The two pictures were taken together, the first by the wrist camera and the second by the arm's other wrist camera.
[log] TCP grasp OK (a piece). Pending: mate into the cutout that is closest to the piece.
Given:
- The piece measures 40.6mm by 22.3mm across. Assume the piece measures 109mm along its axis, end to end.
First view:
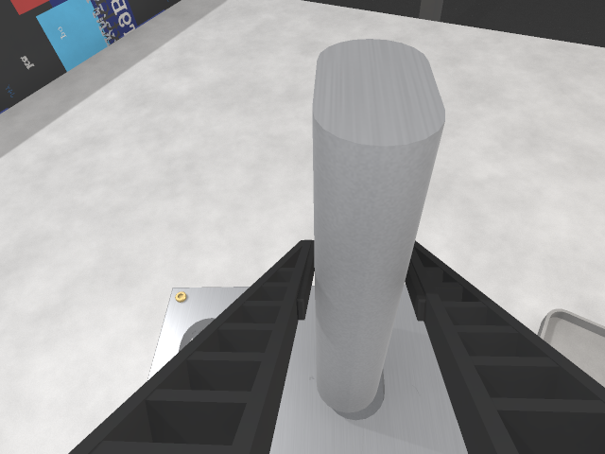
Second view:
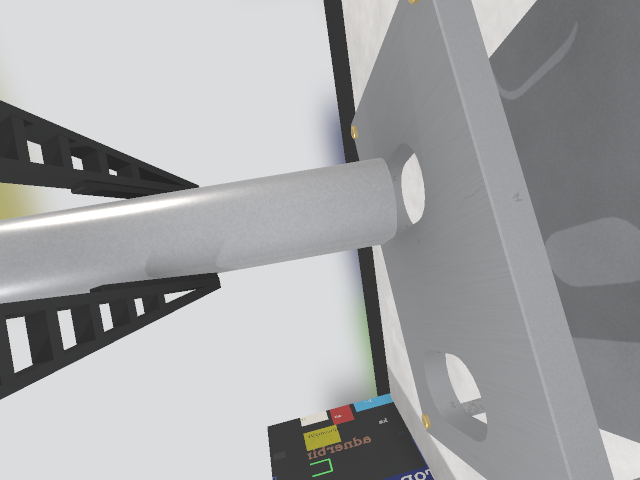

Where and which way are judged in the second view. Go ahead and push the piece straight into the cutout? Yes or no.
No. Tilt the piece's back end 5° toward the viewer, pivoting on its leading end. Move the piece 2.7 mm toward the top of the picture. Then guide it straight in.
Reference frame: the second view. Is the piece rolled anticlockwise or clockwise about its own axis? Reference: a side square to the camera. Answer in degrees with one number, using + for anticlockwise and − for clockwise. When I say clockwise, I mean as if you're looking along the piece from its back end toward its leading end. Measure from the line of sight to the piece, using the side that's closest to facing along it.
+10
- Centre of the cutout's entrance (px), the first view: (353, 364)
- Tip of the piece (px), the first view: (346, 357)
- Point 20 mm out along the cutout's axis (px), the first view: (354, 342)
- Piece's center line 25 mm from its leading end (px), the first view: (350, 322)
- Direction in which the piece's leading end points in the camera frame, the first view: [0.01, 0.69, 0.72]
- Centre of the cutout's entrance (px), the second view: (399, 192)
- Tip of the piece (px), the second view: (380, 204)
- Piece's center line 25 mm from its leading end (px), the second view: (299, 218)
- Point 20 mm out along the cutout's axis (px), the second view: (335, 204)
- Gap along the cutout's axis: 6.5 mm
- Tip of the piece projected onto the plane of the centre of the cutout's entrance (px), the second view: (401, 200)
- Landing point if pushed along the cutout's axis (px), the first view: (346, 364)
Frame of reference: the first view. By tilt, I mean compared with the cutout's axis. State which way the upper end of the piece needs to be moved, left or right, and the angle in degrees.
Left, 2 degrees
